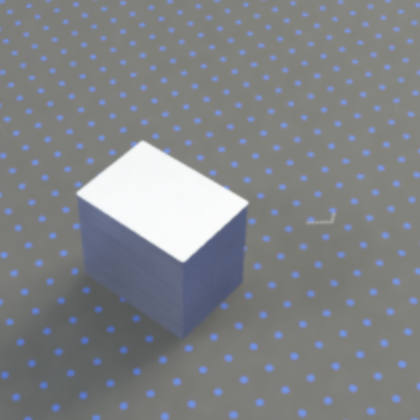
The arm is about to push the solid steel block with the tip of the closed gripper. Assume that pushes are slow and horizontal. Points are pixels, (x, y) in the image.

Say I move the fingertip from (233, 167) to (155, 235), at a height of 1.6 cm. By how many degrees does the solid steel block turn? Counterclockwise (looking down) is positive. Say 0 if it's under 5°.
22
